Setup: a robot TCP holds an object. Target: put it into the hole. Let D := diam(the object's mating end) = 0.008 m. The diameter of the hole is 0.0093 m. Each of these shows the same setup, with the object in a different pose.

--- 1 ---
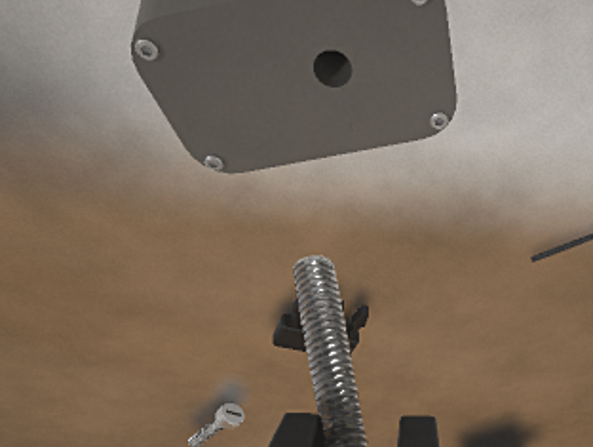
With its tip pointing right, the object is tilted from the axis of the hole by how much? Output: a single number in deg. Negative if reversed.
-9

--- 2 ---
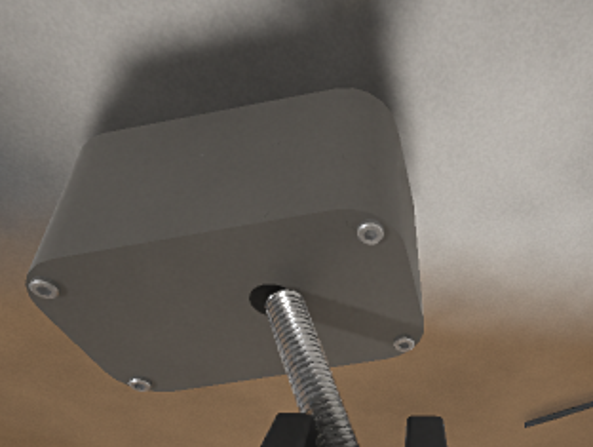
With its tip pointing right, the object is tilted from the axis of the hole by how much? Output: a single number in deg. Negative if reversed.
-17

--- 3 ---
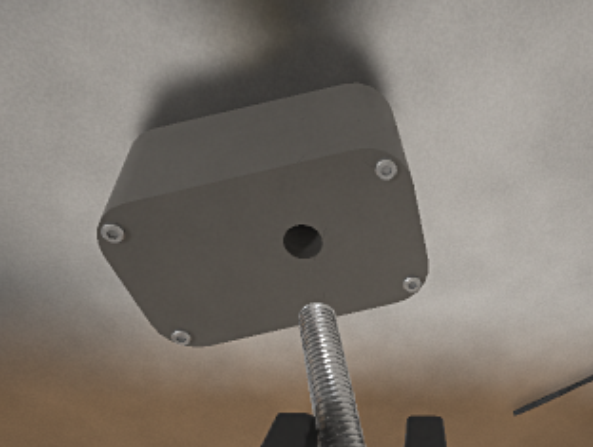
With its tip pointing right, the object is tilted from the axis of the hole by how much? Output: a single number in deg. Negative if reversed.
-5

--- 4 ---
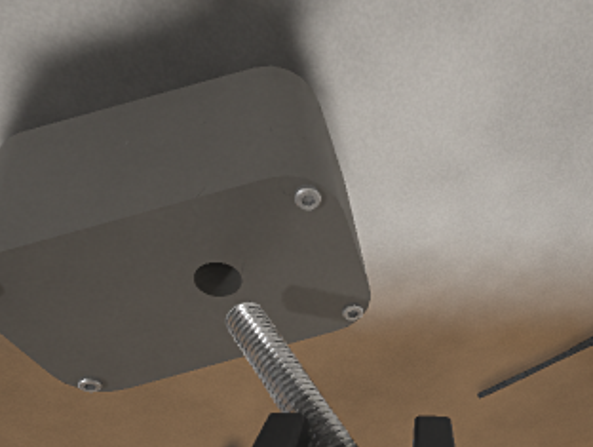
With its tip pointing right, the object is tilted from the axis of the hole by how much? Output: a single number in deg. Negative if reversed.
-20
